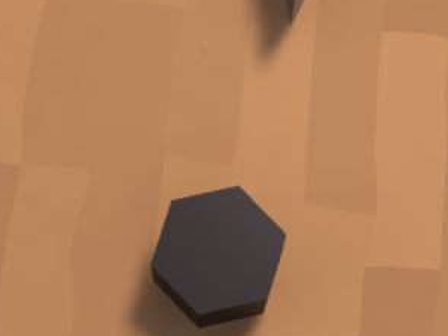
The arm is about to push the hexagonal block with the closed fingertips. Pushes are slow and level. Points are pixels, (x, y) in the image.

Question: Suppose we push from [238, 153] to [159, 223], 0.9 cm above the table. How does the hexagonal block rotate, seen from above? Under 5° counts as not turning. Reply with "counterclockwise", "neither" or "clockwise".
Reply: counterclockwise
